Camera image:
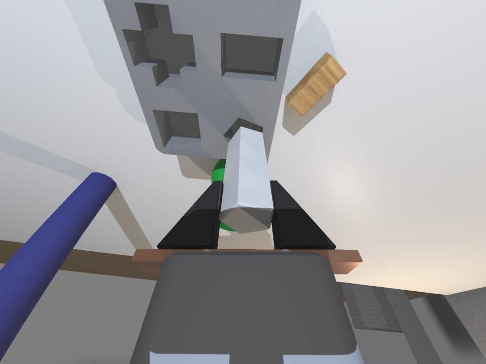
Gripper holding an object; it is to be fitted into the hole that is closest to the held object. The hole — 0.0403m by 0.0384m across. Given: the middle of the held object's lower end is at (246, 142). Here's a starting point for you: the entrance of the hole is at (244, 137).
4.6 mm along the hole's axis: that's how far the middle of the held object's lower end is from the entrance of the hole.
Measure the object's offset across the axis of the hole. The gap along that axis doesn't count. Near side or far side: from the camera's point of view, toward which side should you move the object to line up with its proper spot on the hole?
Near side
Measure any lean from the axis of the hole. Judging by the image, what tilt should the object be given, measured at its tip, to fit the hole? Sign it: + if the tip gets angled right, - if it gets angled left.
3°
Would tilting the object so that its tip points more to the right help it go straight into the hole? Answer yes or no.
yes
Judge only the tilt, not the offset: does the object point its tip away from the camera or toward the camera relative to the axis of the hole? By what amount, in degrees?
away, 1 deg
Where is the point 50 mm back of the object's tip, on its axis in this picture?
(247, 176)
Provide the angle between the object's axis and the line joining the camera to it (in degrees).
31 deg
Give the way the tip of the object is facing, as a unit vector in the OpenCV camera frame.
[0.01, -0.70, 0.71]
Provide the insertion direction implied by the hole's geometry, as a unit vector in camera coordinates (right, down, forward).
[0.05, -0.71, 0.71]
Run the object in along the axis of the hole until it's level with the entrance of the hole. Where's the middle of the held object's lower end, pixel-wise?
(246, 139)
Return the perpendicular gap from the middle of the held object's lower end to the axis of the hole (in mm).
3.6 mm
